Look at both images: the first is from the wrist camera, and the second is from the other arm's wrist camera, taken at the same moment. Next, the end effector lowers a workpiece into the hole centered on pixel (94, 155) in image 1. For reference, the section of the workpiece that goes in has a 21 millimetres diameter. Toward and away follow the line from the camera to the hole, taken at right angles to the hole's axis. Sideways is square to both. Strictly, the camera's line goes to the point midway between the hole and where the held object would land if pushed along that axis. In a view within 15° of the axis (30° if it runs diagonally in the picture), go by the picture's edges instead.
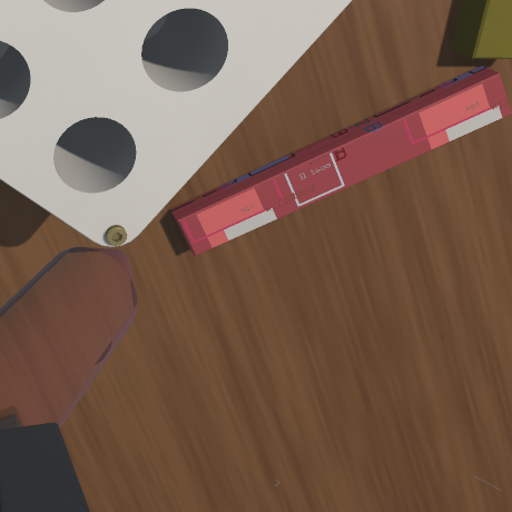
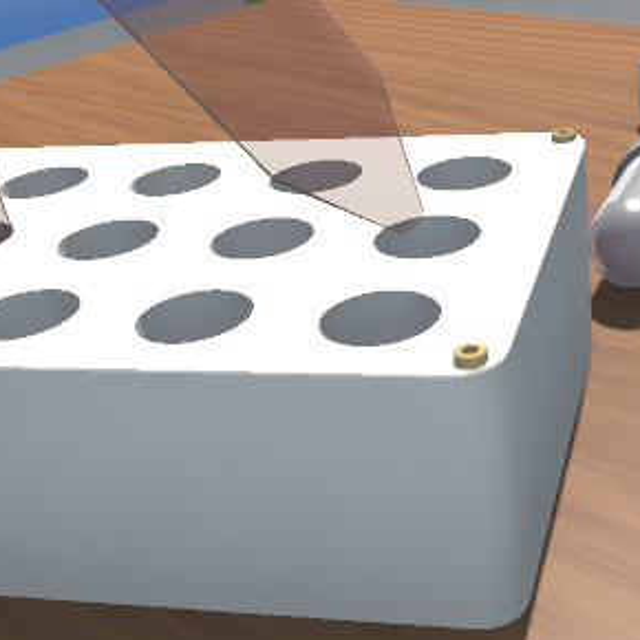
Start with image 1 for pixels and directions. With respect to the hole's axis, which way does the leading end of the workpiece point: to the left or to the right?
Right

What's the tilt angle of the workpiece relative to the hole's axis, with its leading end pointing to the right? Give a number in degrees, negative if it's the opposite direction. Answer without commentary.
26.4

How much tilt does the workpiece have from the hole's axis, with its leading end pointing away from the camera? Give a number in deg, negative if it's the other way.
20.7

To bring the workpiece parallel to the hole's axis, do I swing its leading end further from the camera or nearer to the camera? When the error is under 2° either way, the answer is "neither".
Nearer

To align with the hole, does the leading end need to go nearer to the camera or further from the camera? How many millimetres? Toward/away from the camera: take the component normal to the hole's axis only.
Nearer, 16.3 mm

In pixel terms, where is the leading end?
(118, 259)

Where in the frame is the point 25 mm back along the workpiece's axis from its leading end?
(79, 305)

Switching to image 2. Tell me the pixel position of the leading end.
(410, 221)

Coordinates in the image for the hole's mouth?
(379, 317)

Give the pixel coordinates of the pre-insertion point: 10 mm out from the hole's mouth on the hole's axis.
(371, 263)

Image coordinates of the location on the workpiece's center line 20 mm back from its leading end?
(319, 120)

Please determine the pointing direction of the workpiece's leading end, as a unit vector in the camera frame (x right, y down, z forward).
[0.60, 0.54, 0.59]

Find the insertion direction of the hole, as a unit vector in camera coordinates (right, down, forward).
[0.09, 0.80, 0.60]

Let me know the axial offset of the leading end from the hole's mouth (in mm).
22.3 mm

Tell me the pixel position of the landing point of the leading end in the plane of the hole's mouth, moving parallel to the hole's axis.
(428, 353)

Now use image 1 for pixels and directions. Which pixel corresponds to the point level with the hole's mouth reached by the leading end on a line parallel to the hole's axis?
(98, 214)

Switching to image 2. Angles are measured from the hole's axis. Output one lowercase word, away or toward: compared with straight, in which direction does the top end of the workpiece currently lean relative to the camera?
toward

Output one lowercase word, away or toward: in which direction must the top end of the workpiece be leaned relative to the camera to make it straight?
away
